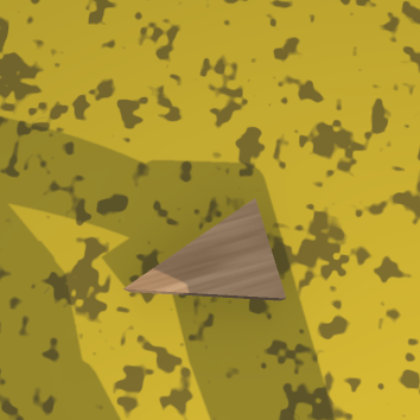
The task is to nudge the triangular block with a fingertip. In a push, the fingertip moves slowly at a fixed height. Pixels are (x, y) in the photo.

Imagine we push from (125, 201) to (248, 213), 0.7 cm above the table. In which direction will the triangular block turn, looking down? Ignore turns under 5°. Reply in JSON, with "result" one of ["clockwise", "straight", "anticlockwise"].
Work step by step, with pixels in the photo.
In the photo, it goes mostly right.
The center of mass is at (221, 263).
The push's line passes above the center of mass.
Pushing right, above the center of mass, turns it clockwise.
Answer: {"result": "clockwise"}
